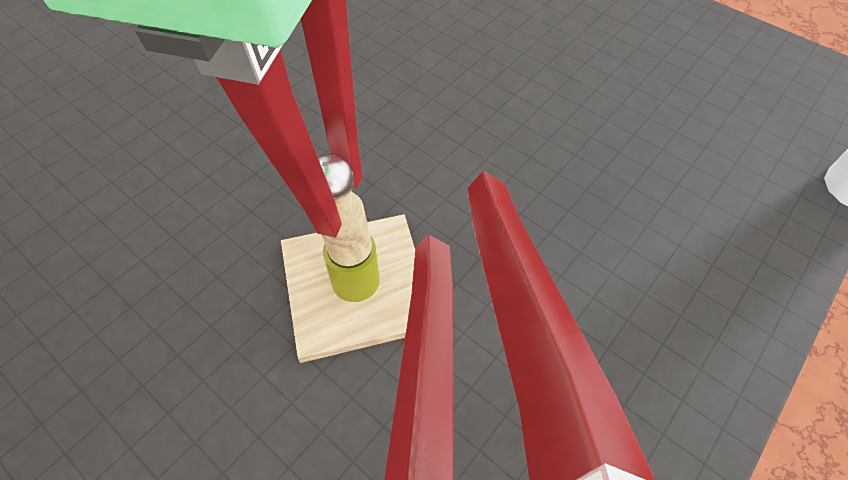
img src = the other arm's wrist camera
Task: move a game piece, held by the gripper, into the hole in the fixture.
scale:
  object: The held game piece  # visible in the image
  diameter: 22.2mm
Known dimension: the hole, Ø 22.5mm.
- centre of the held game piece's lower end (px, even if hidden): (349, 247)
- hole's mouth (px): (349, 249)
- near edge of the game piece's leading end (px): (353, 264)
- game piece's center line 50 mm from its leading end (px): (331, 186)
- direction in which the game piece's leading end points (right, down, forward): [0.04, 0.52, 0.85]
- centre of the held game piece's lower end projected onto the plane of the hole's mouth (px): (351, 252)
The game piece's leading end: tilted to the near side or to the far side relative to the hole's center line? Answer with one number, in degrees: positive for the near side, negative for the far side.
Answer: -1
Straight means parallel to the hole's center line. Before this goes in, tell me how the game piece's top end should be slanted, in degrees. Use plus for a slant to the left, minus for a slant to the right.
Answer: -3°
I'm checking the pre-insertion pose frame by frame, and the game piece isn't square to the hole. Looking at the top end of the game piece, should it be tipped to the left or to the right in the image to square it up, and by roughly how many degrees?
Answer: To the right, about 3°
